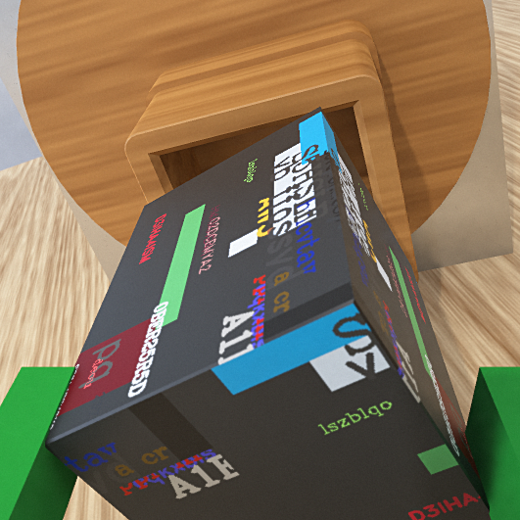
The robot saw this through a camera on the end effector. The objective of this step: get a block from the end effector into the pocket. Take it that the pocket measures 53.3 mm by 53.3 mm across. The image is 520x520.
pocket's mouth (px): [280, 220]
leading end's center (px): [281, 235]
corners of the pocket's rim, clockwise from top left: [157, 158], [353, 108], [390, 275], [221, 309]
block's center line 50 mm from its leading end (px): [281, 382]
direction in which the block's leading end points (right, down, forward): [0.00, -0.51, 0.86]
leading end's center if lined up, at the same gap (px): [277, 266]
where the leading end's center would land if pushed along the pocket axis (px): [284, 191]

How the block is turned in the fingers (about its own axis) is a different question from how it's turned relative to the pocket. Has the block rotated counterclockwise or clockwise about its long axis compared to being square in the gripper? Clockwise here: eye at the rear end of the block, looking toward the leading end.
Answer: counterclockwise

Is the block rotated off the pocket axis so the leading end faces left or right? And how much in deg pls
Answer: left, 2°

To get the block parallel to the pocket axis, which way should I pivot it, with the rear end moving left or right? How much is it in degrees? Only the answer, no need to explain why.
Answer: left, 2°

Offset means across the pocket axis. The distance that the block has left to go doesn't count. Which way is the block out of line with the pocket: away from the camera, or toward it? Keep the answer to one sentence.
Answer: It is out of line toward the camera.

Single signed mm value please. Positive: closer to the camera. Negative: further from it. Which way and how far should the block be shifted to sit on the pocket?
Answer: -9.1

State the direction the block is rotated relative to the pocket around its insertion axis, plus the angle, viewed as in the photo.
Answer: counterclockwise, 15°

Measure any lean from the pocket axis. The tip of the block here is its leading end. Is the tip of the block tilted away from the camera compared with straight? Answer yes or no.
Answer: yes

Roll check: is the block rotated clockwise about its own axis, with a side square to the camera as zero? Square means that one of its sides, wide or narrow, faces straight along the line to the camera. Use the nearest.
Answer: no
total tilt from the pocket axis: 3°
